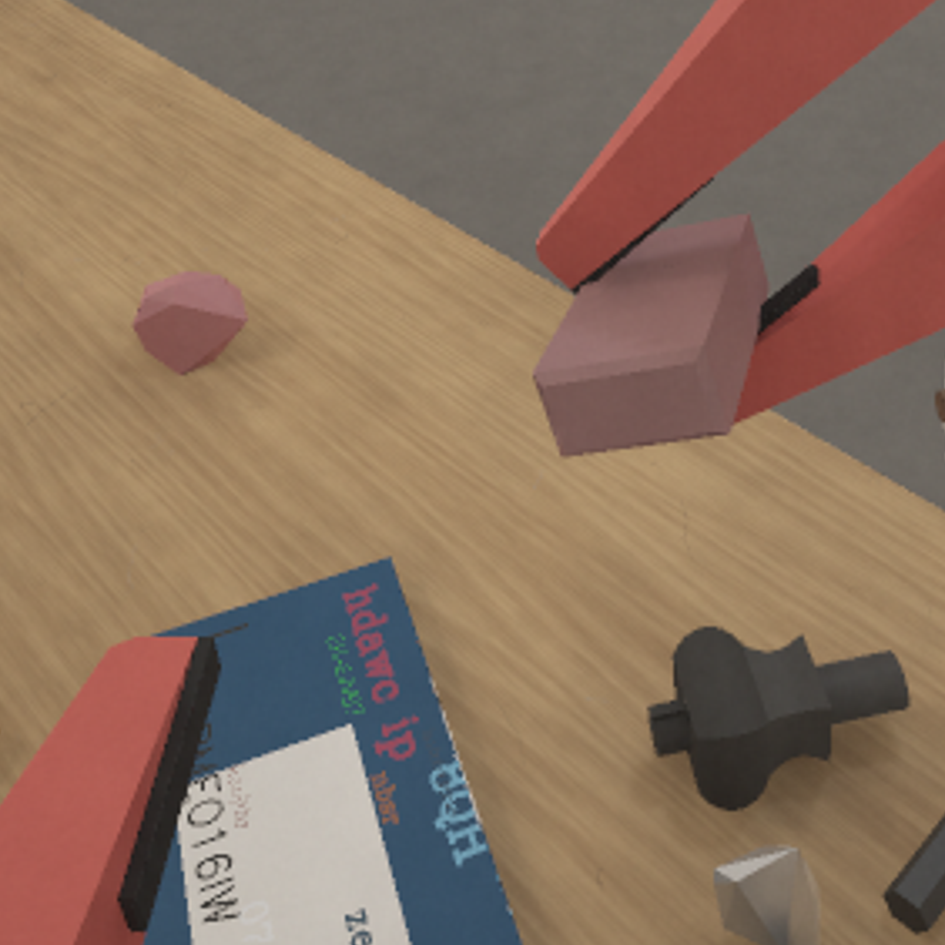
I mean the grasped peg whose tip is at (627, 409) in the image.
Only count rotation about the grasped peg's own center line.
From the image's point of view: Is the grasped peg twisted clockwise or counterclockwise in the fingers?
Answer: clockwise

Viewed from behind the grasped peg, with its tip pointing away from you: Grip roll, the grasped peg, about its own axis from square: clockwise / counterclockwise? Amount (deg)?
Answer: 28 degrees counterclockwise

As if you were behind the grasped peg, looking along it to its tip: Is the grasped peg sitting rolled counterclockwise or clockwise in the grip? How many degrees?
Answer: 28 degrees counterclockwise

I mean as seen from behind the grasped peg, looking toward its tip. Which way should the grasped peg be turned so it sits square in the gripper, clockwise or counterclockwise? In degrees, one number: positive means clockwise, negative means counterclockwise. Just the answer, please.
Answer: 28
